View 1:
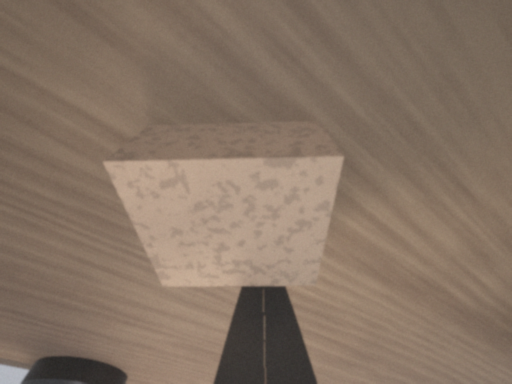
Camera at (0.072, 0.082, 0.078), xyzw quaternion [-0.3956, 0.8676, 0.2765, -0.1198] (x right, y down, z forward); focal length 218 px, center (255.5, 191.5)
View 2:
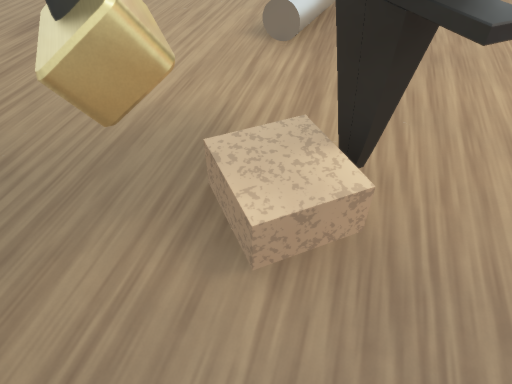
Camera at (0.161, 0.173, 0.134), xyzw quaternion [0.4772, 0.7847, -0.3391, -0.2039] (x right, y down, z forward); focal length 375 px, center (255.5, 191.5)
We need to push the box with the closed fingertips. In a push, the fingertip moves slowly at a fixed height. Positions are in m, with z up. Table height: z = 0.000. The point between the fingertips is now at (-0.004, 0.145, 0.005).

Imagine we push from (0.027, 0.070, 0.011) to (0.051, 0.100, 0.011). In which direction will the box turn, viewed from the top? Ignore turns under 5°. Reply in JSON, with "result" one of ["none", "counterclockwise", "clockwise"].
{"result": "counterclockwise"}
